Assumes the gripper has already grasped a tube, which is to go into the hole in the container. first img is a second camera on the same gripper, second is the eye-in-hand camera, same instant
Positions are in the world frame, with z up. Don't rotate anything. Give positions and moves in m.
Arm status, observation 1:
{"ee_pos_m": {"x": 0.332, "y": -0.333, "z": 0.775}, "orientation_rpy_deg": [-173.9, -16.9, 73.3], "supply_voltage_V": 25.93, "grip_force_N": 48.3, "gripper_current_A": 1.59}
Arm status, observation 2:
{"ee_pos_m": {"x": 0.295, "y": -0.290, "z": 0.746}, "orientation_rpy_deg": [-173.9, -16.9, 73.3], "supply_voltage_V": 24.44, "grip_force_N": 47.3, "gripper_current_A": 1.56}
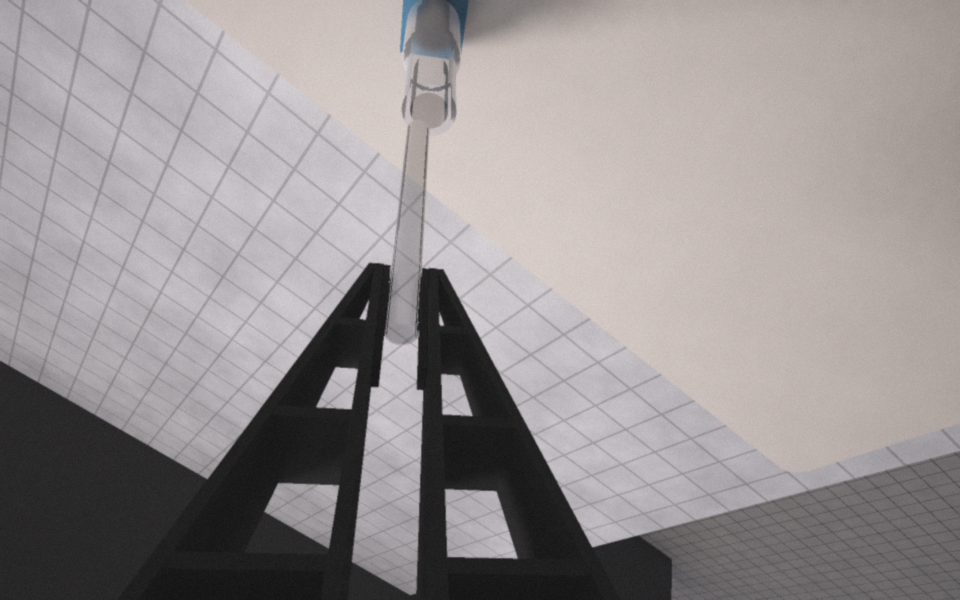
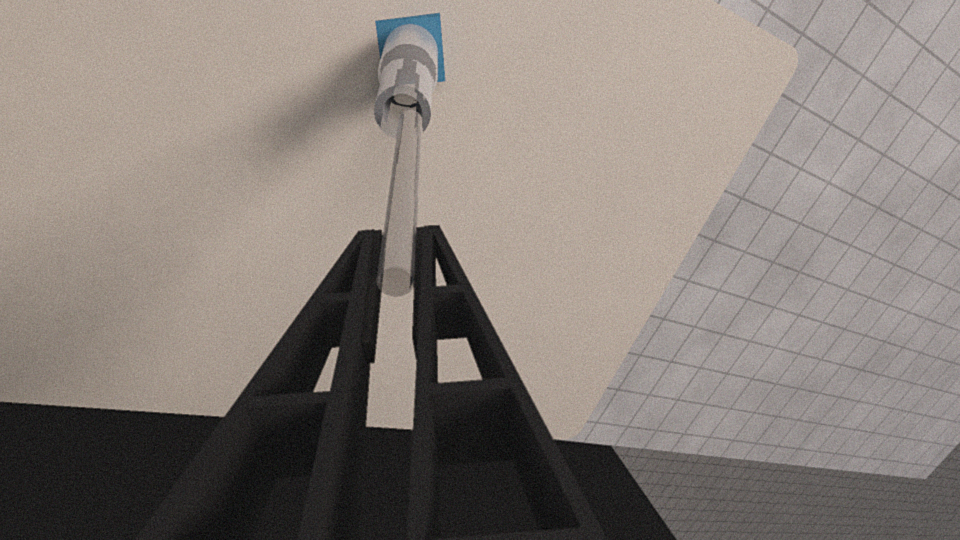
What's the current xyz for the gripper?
{"x": 0.295, "y": -0.290, "z": 0.746}

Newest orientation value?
[-173.9, -16.9, 73.3]

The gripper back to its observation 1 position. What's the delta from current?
{"x": 0.037, "y": -0.043, "z": 0.029}
